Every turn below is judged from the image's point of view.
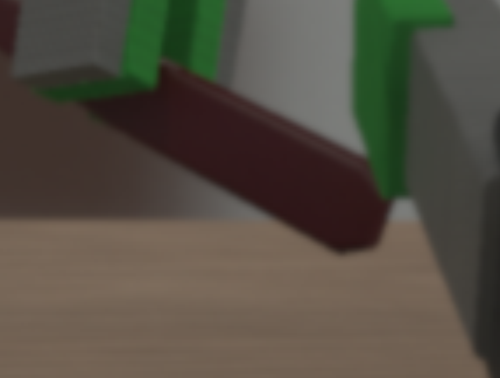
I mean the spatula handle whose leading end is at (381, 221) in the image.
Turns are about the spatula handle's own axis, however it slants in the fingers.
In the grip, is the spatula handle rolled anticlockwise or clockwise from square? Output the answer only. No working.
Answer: Anticlockwise
